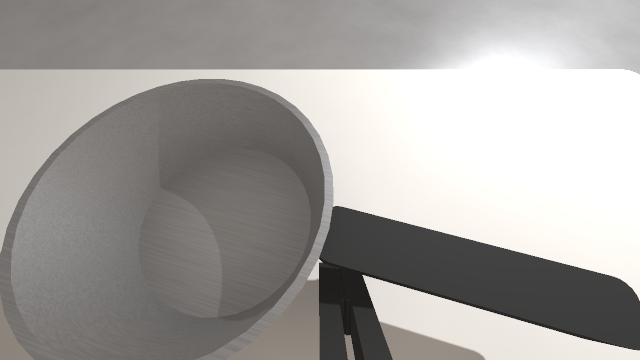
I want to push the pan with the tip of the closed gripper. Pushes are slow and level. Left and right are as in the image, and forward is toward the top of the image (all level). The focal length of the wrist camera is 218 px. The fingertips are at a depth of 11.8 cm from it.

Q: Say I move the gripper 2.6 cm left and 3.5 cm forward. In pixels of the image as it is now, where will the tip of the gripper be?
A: (294, 211)

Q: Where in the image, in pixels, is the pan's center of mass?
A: (229, 215)

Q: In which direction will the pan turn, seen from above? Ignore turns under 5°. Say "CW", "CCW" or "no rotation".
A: CCW

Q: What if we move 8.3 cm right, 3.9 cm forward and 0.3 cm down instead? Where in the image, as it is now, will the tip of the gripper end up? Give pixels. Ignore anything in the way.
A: (467, 207)

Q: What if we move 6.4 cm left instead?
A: (219, 274)

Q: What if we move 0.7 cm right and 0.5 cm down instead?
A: (349, 274)

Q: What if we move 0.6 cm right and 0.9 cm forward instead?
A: (348, 256)

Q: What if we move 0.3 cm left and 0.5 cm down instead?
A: (332, 274)

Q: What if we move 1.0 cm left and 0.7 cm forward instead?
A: (320, 261)
